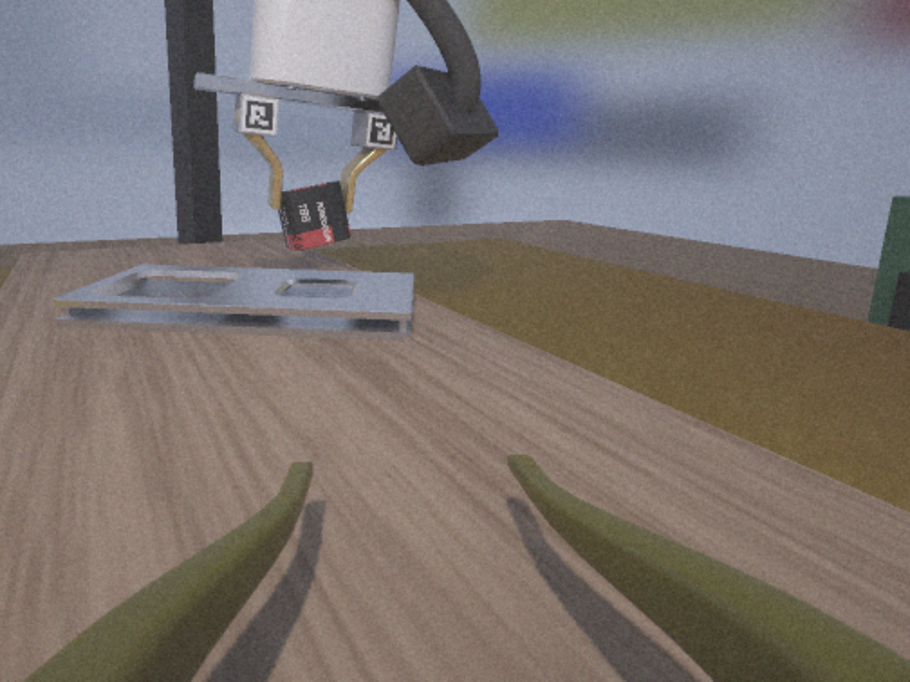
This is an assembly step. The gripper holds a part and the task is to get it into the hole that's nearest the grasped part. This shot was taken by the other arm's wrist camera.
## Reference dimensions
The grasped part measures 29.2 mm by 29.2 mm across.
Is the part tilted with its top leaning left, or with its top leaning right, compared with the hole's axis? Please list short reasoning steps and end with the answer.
Leading end at (318, 243)
20 mm back along its center line: (309, 204)
If it were straight, that would be at (318, 203)
The difference has a component of 8.4 px left
At about 2.0 px/mm, that's 8.4 / 2.0 = 4.2 mm
Its top leans asin(4.2 / 20) = 12° that way, so its leading end points right
Answer: Left
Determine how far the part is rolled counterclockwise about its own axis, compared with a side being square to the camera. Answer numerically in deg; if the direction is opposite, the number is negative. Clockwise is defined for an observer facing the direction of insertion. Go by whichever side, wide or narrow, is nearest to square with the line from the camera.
13
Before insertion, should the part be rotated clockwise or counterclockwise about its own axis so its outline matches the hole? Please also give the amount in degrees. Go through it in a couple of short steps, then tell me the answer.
Across its leading end, its midline runs from (291, 249) to (344, 236)
Matched to the hole, that would run from (292, 248) to (345, 238)
So it's rolled about 25° counterclockwise
Answer: 25° clockwise
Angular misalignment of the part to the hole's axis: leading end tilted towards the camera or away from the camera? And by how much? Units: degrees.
3° towards
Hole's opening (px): (317, 287)
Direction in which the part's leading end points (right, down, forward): [0.20, 0.96, 0.18]
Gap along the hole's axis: 22.8 mm
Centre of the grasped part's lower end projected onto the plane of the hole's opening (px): (318, 286)
